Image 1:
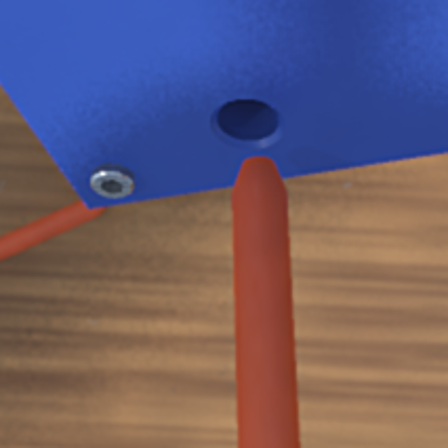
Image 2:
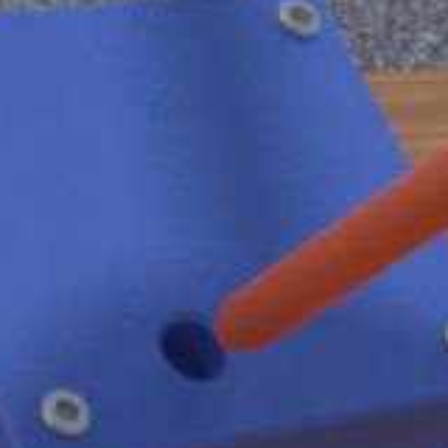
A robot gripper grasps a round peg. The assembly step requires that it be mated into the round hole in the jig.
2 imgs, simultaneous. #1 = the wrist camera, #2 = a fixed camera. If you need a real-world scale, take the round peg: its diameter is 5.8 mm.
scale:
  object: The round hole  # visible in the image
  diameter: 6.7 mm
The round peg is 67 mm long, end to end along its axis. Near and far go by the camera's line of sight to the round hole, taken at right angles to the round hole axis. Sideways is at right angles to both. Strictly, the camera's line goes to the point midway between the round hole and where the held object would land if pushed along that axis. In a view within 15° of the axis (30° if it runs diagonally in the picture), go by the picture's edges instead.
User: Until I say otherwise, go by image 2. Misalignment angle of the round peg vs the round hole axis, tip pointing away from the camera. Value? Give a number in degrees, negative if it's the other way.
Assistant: 8

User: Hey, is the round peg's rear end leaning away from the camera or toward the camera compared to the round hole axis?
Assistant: toward

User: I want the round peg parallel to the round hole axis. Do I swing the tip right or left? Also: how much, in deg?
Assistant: right, 11°

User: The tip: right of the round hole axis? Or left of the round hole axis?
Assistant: right

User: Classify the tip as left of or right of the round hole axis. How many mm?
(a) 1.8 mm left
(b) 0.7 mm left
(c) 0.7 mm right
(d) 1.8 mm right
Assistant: d

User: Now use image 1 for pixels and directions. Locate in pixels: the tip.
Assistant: (258, 163)

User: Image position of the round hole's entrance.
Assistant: (247, 124)

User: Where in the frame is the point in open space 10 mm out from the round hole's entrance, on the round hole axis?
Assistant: (243, 197)

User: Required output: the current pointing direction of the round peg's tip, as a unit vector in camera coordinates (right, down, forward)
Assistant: [-0.12, -0.90, 0.43]

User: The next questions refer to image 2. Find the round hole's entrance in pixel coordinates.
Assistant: (196, 346)

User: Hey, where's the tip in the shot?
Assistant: (230, 334)

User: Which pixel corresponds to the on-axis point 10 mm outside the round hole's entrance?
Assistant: (240, 288)

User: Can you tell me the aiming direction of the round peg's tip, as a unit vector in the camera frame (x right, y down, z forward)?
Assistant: [-0.46, 0.33, 0.82]

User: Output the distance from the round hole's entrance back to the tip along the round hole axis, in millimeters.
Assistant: 4.4 mm

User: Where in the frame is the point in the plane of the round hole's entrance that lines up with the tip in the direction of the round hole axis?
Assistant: (211, 359)

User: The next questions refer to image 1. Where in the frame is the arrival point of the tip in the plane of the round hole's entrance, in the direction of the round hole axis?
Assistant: (260, 133)

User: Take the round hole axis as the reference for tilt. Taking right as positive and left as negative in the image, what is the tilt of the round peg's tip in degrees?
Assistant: -5°
